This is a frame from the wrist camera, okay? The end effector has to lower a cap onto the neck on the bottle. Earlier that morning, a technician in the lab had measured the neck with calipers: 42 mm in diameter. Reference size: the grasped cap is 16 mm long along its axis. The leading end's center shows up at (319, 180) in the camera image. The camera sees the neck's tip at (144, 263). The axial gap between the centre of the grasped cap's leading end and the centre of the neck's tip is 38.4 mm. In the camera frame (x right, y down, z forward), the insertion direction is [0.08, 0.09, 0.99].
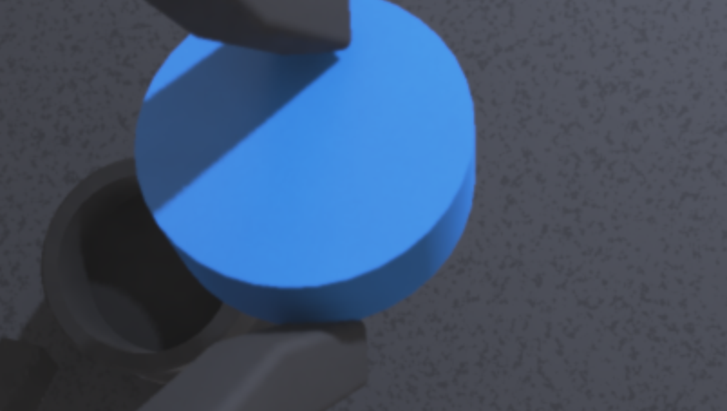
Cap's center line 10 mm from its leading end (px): (309, 148)
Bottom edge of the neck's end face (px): (142, 368)
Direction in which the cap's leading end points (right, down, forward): [0.07, 0.40, 0.91]
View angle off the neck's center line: 19.0°
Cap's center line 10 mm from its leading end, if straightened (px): (308, 169)
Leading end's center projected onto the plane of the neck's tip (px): (350, 213)
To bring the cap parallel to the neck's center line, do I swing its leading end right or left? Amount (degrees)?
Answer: 0.2° right
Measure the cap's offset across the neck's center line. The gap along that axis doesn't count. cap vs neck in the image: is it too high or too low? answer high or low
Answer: high
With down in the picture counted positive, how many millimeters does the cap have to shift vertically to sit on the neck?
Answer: 9.2 mm
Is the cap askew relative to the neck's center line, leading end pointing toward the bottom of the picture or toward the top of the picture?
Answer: Down
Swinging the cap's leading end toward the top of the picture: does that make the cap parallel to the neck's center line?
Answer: Yes
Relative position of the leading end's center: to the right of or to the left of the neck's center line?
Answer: Right
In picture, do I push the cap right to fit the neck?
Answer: No
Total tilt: 18.1°
